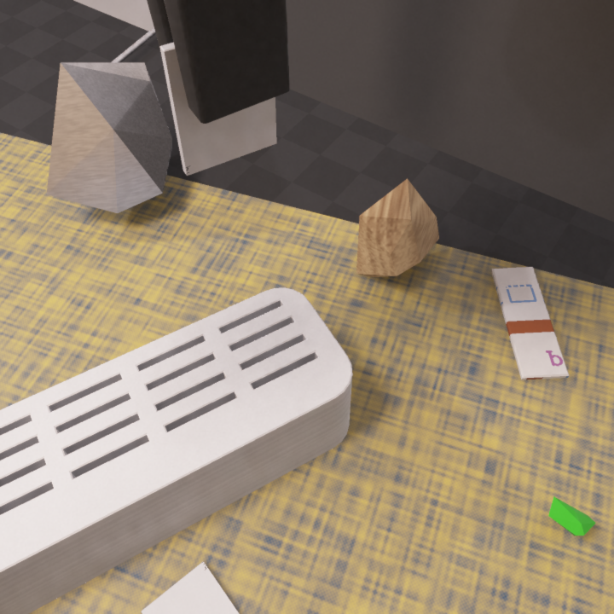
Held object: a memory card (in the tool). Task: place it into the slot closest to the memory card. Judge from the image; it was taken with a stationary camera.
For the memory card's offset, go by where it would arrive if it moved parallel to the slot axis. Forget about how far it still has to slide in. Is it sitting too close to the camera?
Yes
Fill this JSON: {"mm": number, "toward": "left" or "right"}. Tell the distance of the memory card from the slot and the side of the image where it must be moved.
{"mm": 1.0, "toward": "right"}
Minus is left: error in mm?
-1.0 mm
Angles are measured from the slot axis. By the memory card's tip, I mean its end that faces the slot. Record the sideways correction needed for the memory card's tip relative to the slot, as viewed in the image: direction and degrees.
Right, 2°
